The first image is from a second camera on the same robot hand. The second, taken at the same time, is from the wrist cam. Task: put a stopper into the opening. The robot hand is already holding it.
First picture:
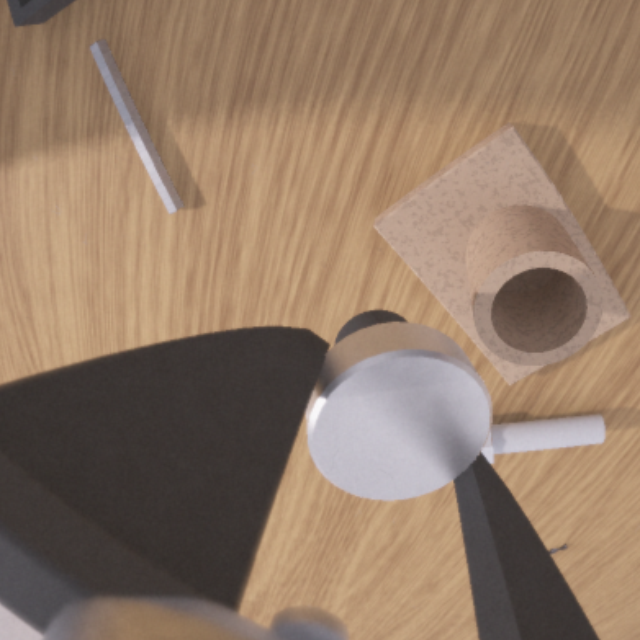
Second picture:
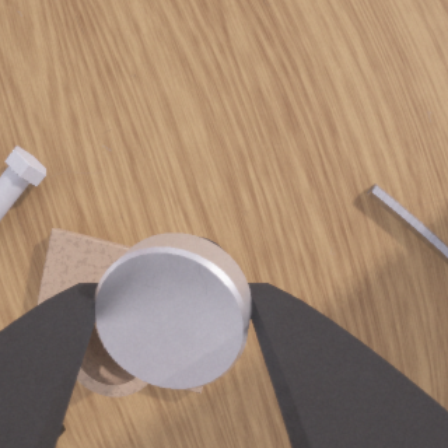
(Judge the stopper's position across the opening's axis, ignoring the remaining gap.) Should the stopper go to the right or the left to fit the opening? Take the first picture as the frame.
It should go to the right.
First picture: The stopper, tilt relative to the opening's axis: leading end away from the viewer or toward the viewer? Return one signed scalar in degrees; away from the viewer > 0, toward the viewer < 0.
+4.9
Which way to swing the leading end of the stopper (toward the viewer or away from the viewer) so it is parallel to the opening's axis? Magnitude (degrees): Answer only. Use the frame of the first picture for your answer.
4.9° toward
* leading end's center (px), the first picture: (375, 348)
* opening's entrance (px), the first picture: (539, 312)
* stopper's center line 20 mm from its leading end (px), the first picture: (388, 389)
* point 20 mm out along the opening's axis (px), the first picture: (553, 354)
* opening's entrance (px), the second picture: (109, 350)
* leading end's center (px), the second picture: (196, 270)
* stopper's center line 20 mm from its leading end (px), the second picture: (182, 295)
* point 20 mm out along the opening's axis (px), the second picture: (93, 368)
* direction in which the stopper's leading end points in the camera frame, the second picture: [0.24, -0.33, 0.91]
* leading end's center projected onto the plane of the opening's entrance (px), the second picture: (198, 266)
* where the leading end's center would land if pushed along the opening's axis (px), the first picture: (380, 323)
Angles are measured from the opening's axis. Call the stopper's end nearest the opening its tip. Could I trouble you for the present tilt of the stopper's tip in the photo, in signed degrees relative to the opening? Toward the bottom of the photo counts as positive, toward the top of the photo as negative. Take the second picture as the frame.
-14.0°
